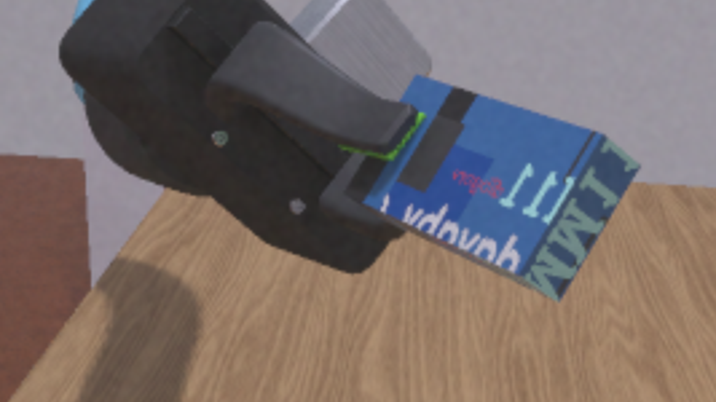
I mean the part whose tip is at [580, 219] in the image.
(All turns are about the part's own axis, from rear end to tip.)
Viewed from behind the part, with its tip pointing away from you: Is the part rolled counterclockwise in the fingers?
no
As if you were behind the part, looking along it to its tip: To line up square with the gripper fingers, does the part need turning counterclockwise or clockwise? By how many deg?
counterclockwise, 9 degrees
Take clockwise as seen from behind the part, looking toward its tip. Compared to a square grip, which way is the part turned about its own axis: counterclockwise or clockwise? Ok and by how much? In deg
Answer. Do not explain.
clockwise, 9 degrees
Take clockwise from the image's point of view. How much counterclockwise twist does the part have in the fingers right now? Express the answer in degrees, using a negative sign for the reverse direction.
9
